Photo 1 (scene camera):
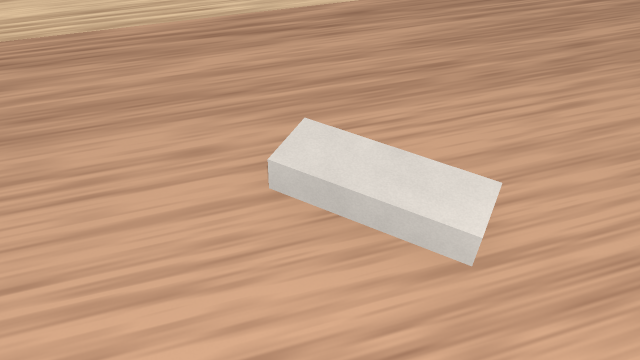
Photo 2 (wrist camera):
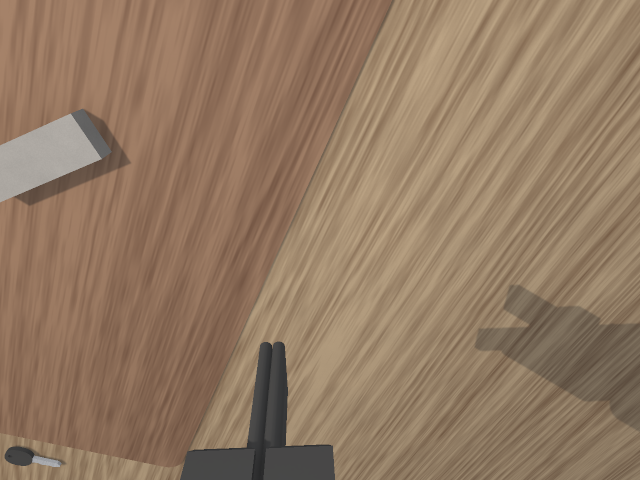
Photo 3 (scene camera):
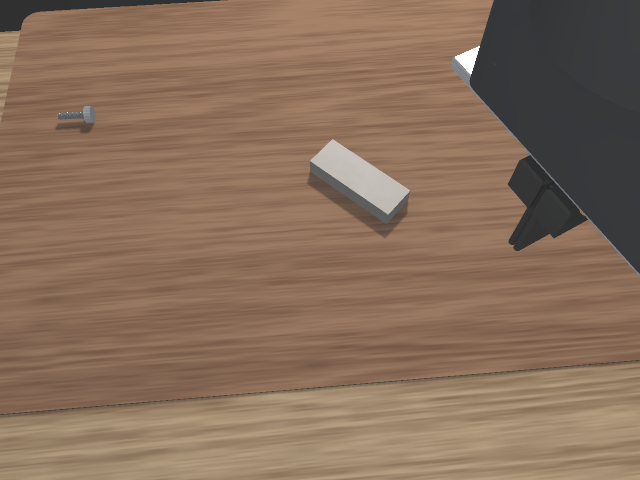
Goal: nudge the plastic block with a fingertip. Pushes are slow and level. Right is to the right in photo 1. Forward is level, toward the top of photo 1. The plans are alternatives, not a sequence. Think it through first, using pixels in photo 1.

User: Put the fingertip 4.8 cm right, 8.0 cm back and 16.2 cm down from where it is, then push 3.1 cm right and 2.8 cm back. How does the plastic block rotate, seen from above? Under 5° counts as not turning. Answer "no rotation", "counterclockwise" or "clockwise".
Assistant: Center of mass: (381, 185)
Path: (262, 112) to (338, 158)
The line of the push goes through the center of mass.
That leaves almost no lever to turn it.
Answer: no rotation

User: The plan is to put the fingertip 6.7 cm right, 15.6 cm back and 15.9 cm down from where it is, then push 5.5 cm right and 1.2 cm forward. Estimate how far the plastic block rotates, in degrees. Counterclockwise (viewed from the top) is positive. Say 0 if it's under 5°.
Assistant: Center of mass: (381, 185)
Path: (302, 250) to (468, 226)
Looking along the push, its line passes 2.7 cm right of the center of mass.
Pushing on the right turns it counterclockwise.
Answer: 18

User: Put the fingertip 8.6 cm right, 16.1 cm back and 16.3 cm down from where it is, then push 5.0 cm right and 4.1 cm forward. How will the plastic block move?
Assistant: Center of mass: (381, 185)
Path: (365, 272) to (492, 184)
Looking along the push, its line passes 2.5 cm right of the center of mass.
Pushing on the right turns it counterclockwise.
Answer: It slides, and turns counterclockwise by about 45° (seen from above).

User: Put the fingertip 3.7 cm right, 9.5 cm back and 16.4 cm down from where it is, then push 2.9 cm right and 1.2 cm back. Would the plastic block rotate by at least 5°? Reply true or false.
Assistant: Center of mass: (381, 185)
Path: (231, 139) to (303, 160)
Looking along the push, its line passes 0.3 cm left of the center of mass.
That leaves almost no lever to turn it.
Answer: false

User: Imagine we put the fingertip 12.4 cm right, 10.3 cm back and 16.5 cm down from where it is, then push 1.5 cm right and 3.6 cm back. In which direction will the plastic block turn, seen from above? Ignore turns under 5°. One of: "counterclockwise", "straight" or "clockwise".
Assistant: Center of mass: (381, 185)
Path: (451, 158) to (512, 226)
Looking along the push, its line passes 3.5 cm left of the center of mass.
Pushing on the left turns it clockwise.
Answer: clockwise

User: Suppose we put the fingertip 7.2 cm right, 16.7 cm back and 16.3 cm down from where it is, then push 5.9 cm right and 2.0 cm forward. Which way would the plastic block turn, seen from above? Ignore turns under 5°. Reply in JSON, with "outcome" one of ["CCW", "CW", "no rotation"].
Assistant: Center of mass: (381, 185)
Path: (319, 289) to (495, 242)
Looking along the push, its line passes 3.5 cm right of the center of mass.
Pushing on the right turns it counterclockwise.
Answer: {"outcome": "CCW"}
